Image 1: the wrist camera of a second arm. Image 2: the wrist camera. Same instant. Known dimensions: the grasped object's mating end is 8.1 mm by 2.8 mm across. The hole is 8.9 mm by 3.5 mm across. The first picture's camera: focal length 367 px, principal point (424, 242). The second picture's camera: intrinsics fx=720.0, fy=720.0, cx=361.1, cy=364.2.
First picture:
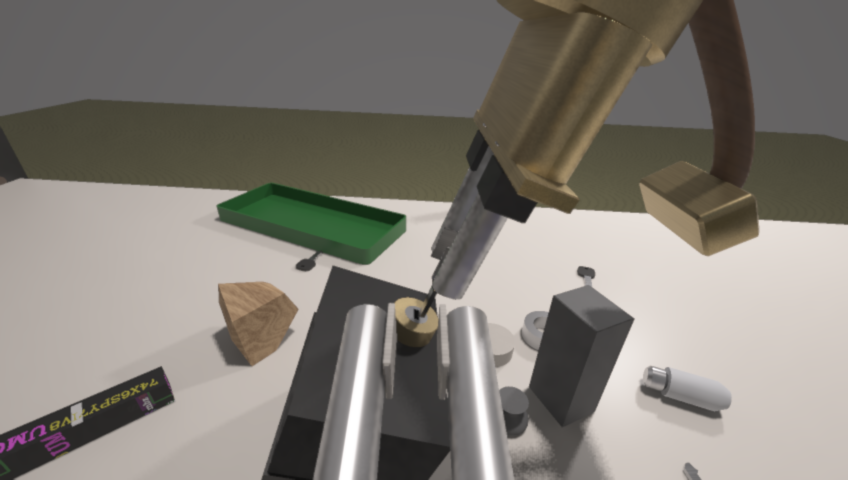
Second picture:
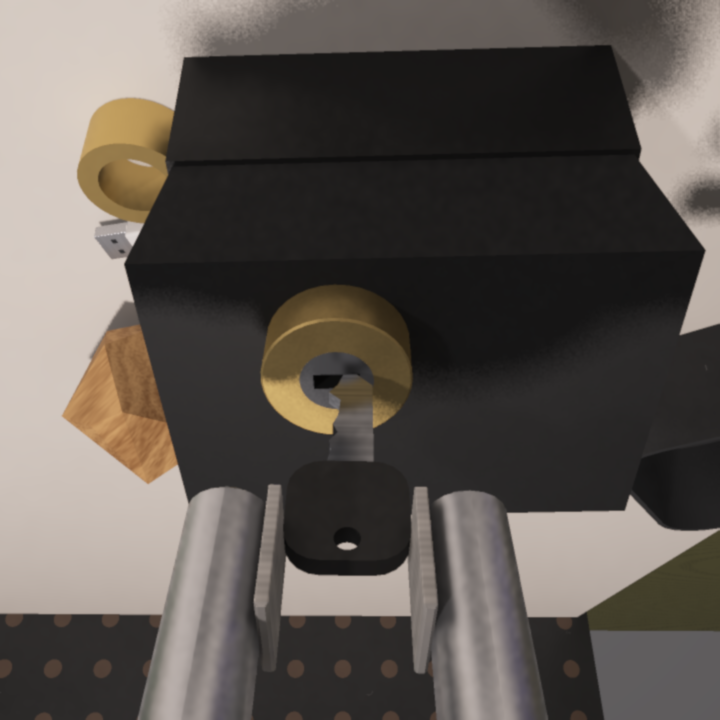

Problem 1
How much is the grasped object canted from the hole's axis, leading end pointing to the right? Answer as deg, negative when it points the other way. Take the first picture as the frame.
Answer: +0.7
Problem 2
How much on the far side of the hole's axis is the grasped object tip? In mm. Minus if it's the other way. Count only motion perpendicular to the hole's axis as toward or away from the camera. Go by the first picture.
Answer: -1.9
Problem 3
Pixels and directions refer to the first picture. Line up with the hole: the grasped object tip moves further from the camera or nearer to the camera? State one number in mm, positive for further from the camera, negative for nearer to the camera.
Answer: +1.9
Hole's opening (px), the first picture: (416, 314)
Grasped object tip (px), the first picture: (420, 316)
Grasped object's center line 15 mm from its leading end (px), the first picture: (430, 296)
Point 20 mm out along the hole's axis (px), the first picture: (429, 288)
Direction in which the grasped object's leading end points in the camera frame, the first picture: [-0.37, 0.81, 0.45]
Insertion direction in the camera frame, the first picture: [-0.38, 0.81, 0.45]
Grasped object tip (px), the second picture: (350, 380)
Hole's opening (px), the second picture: (336, 381)
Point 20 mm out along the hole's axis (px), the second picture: (333, 458)
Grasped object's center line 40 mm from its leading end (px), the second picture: (346, 562)
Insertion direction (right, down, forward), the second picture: [0.00, -0.63, 0.78]
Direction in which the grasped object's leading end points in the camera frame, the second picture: [0.00, -0.64, 0.77]
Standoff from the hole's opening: 1.7 mm
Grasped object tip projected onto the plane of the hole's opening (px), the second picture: (350, 374)
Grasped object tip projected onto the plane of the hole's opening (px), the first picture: (419, 318)
